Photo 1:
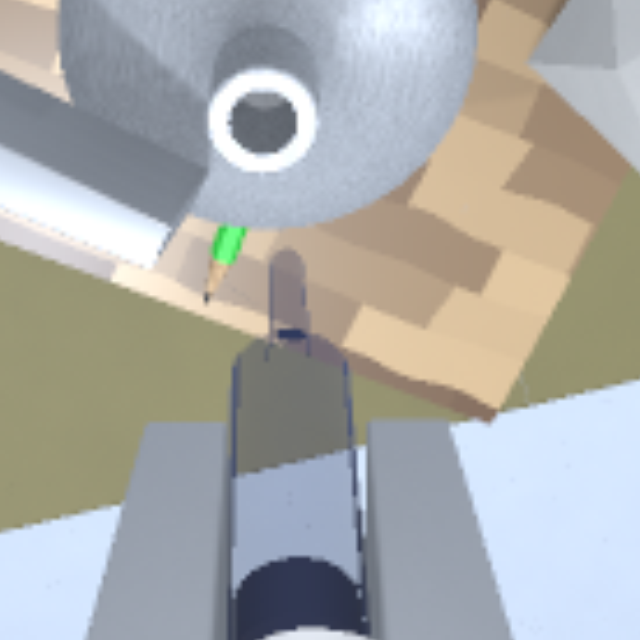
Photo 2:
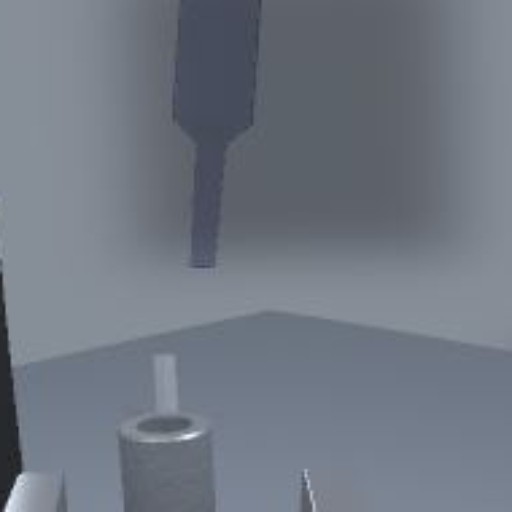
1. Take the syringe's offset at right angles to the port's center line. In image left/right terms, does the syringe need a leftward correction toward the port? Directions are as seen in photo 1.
Yes
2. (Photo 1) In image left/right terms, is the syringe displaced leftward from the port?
No
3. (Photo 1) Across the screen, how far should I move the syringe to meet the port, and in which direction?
3 mm to the left
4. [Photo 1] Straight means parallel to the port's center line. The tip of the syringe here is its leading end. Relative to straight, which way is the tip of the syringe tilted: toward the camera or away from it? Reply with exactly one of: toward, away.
toward
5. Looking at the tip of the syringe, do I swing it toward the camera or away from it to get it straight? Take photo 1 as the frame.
Away
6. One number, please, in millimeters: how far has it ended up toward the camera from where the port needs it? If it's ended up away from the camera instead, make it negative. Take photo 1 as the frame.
-8 mm
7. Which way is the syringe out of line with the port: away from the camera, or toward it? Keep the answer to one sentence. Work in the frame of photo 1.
It is out of line away from the camera.
